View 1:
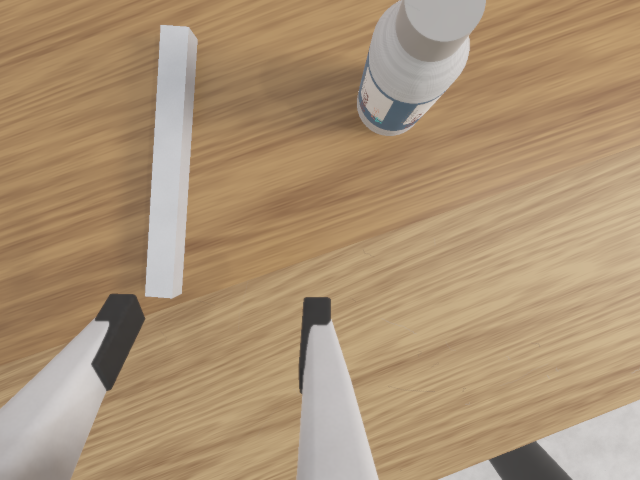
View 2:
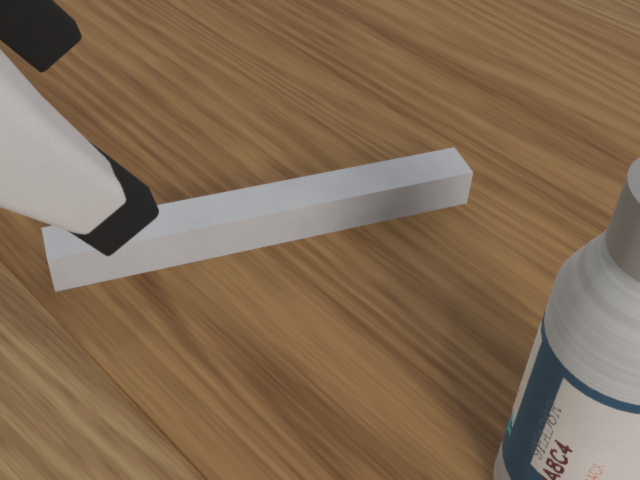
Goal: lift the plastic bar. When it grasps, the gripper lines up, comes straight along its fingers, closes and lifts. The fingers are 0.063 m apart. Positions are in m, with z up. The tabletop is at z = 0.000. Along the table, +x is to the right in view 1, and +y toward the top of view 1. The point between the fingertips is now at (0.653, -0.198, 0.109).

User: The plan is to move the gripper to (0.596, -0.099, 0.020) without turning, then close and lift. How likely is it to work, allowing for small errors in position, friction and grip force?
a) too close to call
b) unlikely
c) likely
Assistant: a

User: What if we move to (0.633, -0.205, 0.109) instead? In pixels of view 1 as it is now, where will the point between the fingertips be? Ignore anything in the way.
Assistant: (172, 325)

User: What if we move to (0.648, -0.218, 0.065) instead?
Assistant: (236, 328)

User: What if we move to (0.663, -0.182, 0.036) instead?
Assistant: (273, 251)

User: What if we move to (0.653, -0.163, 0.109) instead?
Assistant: (221, 217)
